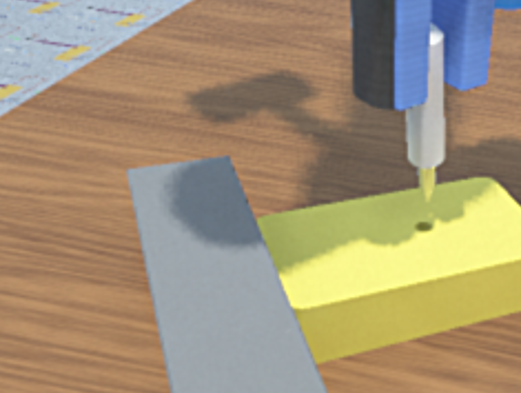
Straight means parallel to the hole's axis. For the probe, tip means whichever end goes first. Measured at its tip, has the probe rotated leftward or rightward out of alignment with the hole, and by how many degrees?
Rightward, 3.1°
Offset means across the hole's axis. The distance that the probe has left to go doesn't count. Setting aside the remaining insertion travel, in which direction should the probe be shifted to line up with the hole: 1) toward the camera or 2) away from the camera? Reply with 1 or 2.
2
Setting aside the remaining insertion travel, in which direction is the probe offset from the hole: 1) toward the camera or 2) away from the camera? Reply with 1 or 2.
1
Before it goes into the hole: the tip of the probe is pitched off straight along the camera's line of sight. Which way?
Away from the lens
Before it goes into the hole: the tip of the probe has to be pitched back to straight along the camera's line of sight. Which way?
Toward the lens
